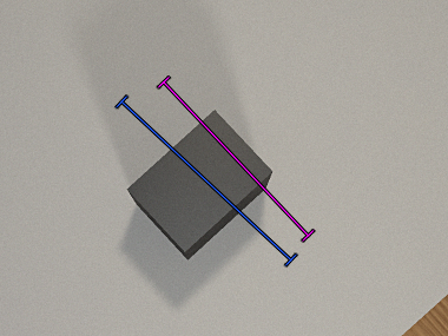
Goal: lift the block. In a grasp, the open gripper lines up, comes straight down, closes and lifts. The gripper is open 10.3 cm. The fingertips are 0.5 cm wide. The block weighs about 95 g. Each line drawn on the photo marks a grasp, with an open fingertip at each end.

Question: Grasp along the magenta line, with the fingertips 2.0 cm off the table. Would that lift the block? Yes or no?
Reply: Yes
